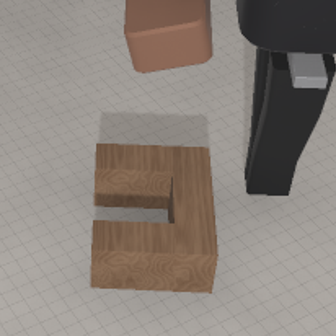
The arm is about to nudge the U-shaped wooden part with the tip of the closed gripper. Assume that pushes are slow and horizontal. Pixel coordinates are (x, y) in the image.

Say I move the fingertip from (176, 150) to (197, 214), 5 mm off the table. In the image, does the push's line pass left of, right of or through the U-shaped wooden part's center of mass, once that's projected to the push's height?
Right of it

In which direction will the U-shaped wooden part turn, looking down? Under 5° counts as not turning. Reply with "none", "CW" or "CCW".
CW
